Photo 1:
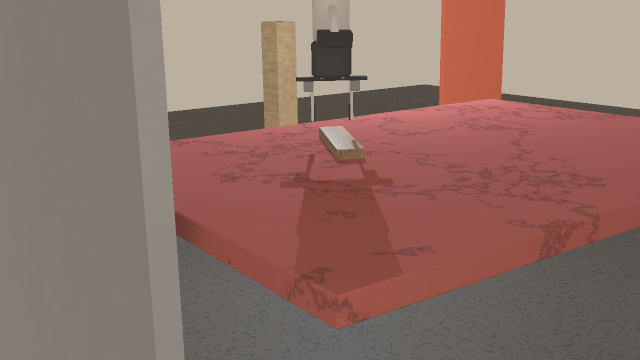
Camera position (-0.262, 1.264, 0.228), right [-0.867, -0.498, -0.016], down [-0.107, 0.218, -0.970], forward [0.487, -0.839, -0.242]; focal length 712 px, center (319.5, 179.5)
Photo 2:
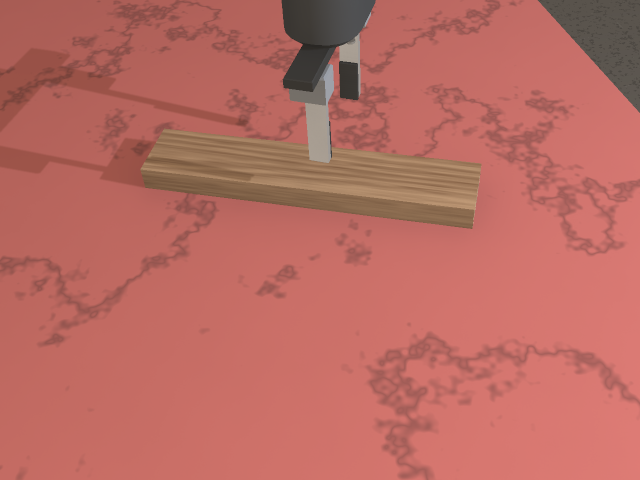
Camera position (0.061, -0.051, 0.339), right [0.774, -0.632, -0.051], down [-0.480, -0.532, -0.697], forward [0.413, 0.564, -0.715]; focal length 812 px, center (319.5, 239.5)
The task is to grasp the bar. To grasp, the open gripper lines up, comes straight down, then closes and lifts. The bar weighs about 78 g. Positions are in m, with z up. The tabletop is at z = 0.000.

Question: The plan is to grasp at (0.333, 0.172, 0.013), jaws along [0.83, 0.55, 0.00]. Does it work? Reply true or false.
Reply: false
